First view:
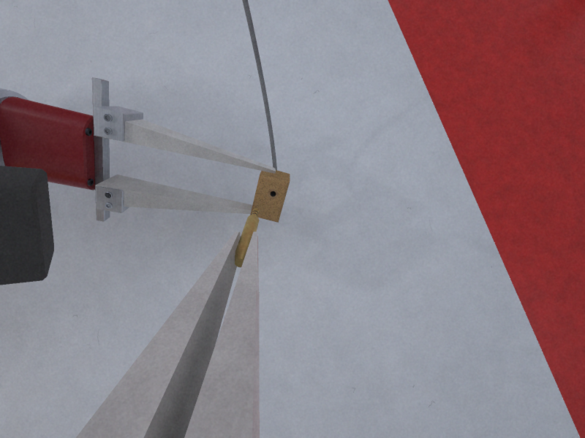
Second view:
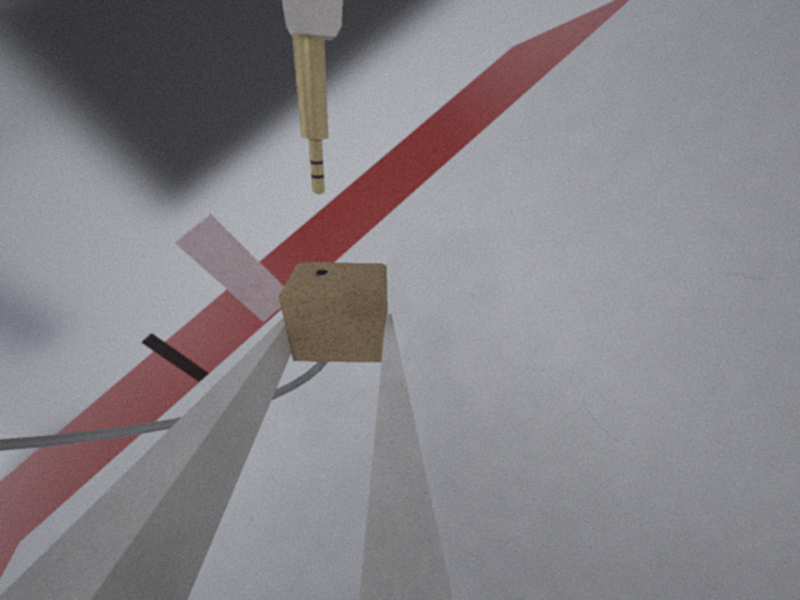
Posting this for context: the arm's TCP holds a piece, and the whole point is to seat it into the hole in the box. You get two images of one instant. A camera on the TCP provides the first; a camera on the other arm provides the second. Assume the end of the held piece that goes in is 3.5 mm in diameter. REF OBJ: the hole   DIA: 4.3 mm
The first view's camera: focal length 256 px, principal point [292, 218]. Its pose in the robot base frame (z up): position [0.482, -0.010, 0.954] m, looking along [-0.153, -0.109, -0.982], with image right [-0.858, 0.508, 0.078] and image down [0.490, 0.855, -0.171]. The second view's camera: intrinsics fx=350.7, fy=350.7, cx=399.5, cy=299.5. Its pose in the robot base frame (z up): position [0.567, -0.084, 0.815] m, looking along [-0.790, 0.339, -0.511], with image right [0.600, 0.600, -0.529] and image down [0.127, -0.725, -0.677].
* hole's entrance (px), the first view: [273, 193]
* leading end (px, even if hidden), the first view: [256, 210]
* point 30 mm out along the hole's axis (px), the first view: [269, 207]
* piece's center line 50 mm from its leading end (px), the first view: [242, 255]
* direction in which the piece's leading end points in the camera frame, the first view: [-0.01, -0.43, 0.90]
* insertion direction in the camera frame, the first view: [0.00, -0.38, 0.93]
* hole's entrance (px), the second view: [321, 272]
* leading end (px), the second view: [318, 193]
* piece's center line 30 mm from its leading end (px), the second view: [310, 61]
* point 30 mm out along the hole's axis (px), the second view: [309, 182]
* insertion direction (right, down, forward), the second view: [0.00, 0.84, 0.54]
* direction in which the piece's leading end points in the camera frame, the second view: [-0.06, 0.85, 0.53]
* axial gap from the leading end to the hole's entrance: 29 mm
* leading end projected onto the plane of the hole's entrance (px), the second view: [330, 284]
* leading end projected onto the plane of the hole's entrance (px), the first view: [261, 196]

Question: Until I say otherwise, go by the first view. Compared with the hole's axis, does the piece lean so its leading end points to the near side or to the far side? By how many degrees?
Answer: near side, 3°

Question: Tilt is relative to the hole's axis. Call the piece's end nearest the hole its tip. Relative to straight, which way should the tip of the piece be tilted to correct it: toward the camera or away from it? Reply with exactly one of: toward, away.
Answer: away

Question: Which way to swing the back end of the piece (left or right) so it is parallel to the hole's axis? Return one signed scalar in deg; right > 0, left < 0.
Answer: -1

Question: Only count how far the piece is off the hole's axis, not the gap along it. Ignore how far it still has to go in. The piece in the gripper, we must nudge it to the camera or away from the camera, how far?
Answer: To the camera, 5 mm.
